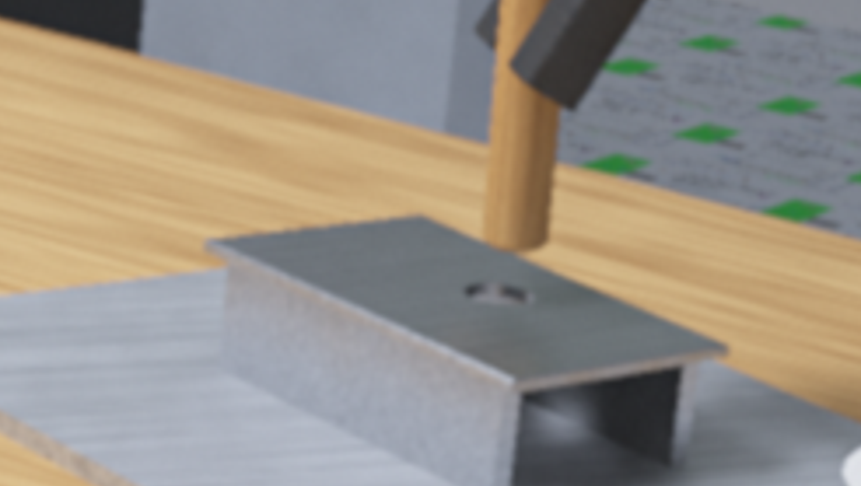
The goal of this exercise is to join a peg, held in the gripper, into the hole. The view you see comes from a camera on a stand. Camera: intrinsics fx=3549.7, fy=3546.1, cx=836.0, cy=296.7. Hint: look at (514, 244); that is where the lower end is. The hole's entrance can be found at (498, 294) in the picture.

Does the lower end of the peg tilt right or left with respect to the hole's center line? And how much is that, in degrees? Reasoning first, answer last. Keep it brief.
Lower end at (514, 244)
30 mm back along its center line: (533, 38)
If it were straight, that would be at (539, 38)
The difference has a component of 6.0 px left
At about 7.25 px/mm, that's 6.0 / 7.25 = 0.8 mm
Its top leans asin(0.8 / 30) = 2° that way, so its lower end points right
Answer: right, 2°
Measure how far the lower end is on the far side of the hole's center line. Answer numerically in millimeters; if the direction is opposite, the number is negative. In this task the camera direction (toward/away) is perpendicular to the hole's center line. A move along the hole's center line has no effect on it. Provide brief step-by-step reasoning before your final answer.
Lower end at (514, 244), hole at (498, 294)
Gap along the axis ≈ 7.2 mm
Pushed straight in, it lands at (508, 293)
Its miss has a component of 1.5 px to the far side
Scale that way ≈ 2.01 px/mm
Offset = 1.5 / 2.01 = 0.7 mm
Answer: 0.7
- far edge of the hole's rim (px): (500, 284)
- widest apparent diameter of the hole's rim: 71 px
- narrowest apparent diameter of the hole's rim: 20 px
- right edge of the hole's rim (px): (533, 298)
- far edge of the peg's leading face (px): (515, 237)
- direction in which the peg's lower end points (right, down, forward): [-0.11, 0.95, 0.30]
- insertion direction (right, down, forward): [-0.14, 0.95, 0.27]
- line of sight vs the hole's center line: 73°
